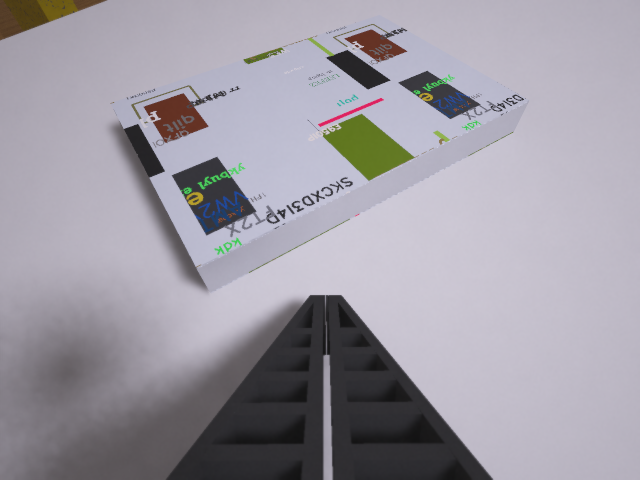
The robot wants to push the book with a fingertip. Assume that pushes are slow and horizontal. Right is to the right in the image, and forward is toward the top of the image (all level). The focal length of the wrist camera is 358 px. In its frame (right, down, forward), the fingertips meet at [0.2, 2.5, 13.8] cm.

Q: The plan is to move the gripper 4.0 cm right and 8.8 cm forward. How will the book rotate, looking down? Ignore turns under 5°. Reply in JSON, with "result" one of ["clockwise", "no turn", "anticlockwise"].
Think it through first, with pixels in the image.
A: The push goes from [325, 304] to [400, 150].
In the image, it goes mostly up.
The center of mass is at [317, 118].
The push's line passes right of the center of mass.
Pushing up, right of the center of mass, turns it counterclockwise.
Answer: {"result": "anticlockwise"}
